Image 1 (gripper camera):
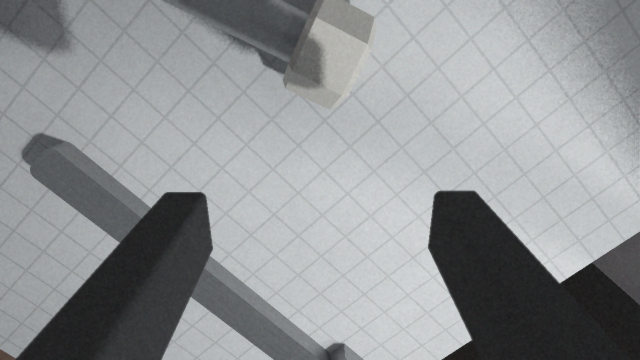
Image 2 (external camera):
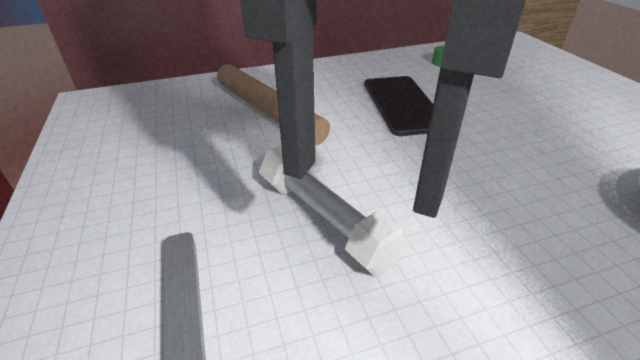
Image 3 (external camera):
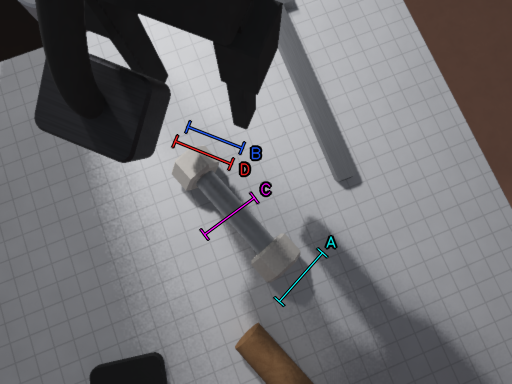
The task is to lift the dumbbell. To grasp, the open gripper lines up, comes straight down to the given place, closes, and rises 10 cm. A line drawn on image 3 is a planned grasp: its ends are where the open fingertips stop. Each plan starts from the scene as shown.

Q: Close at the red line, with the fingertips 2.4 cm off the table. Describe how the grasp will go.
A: It slips out of the fingers as they lift.

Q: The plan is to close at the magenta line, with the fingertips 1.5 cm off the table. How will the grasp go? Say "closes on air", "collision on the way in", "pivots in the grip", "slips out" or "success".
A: success
